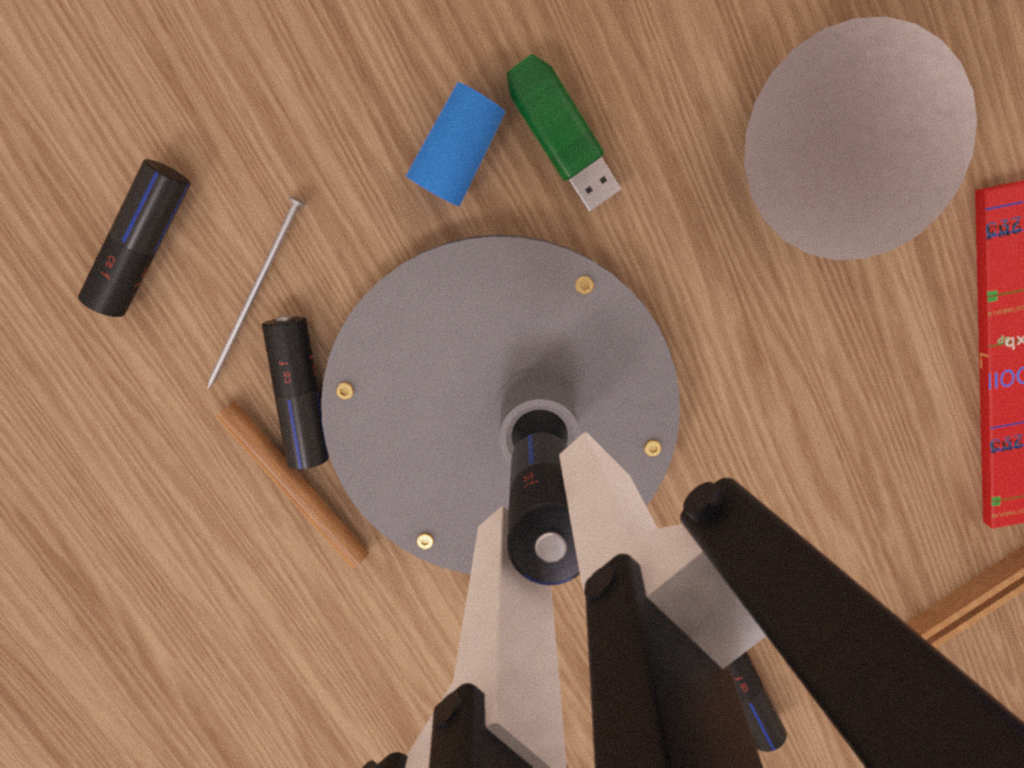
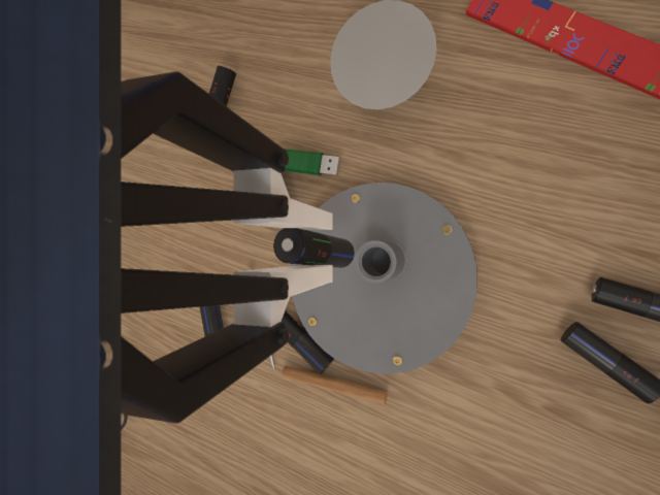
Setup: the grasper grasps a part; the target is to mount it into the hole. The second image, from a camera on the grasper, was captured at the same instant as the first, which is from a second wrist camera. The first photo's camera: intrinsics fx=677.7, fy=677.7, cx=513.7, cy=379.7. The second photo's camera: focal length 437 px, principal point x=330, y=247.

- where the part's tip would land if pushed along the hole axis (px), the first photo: x=536, y=409
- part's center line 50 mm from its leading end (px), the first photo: x=550, y=545
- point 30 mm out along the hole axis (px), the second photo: x=360, y=263
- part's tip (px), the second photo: x=341, y=253
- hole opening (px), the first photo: x=540, y=438
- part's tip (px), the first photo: x=541, y=461
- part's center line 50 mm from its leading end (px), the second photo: x=288, y=244
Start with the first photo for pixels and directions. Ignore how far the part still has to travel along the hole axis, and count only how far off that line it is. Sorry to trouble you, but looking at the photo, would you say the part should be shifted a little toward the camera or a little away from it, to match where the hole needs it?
away
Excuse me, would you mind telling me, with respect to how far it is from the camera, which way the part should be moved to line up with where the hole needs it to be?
Farther from the camera
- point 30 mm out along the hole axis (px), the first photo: x=544, y=480
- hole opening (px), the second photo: x=375, y=261
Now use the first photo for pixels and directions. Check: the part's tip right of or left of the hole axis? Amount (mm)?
left, 0.3 mm
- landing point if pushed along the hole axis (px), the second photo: x=363, y=252
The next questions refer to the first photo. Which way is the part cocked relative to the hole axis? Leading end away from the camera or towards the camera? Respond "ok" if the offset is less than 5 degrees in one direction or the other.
away
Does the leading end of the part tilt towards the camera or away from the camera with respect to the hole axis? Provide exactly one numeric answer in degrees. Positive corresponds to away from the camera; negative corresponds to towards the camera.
7
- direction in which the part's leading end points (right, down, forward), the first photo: [0.01, -0.15, 0.99]
